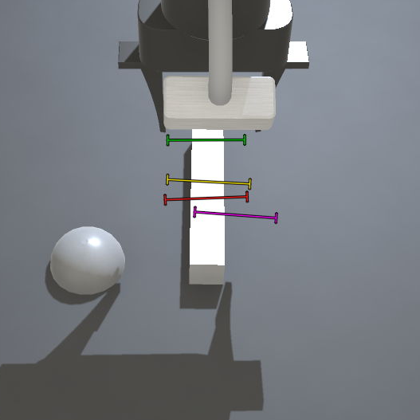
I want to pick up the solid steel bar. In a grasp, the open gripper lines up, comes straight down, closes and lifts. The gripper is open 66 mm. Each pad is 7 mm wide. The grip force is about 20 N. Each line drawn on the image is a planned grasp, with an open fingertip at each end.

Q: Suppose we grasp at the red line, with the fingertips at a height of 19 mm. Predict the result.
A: It's held firmly, and lifts cleanly.
